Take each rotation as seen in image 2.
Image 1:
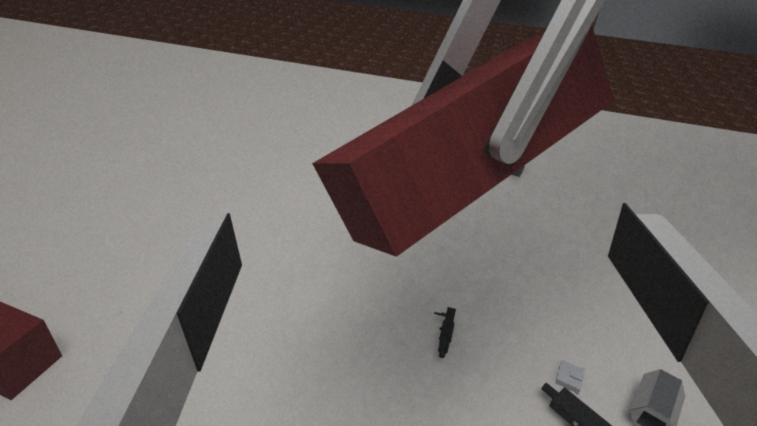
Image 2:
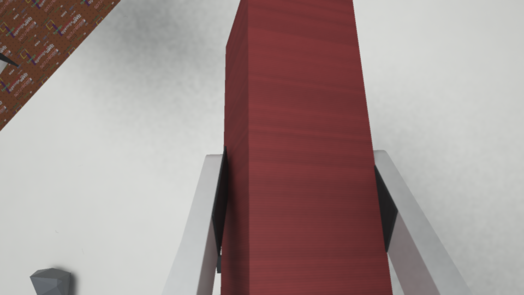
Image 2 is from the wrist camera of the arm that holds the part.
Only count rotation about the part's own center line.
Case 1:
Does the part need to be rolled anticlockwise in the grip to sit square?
yes

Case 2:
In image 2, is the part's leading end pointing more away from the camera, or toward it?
away
